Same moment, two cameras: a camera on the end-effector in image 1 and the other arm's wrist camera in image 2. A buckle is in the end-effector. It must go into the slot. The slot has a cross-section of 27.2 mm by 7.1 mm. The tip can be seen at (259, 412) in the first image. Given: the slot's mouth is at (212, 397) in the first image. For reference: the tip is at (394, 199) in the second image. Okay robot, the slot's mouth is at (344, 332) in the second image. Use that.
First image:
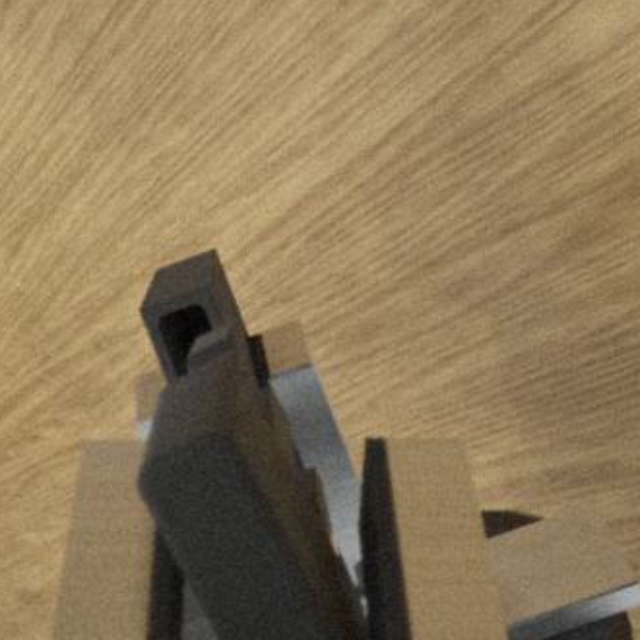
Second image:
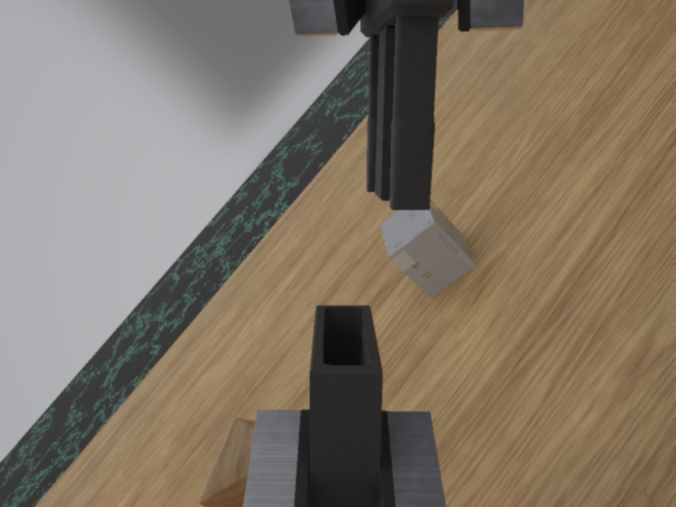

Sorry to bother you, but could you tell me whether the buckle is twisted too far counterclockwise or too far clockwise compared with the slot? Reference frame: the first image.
Counterclockwise
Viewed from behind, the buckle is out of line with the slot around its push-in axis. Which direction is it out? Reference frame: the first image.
Counterclockwise
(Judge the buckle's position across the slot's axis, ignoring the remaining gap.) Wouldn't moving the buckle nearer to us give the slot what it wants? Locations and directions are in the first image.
No
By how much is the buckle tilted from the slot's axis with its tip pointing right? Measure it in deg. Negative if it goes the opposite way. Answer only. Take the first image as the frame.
0
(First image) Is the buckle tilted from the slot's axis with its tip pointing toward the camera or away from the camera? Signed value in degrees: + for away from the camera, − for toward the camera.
0
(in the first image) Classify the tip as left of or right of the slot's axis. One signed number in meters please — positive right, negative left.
0.006
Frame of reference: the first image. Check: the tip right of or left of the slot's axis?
right
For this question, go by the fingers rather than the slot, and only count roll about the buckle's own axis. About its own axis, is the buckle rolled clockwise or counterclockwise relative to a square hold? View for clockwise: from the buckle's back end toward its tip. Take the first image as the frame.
counterclockwise
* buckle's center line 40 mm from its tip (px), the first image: (263, 566)
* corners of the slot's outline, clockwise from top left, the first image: (154, 318), (201, 300), (269, 475), (222, 492)
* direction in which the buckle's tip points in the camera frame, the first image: [0.00, -0.11, 0.99]
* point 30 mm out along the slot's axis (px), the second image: (347, 152)
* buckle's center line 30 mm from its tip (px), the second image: (401, 5)
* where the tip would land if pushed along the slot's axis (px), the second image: (390, 327)
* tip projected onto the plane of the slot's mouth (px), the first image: (258, 360)
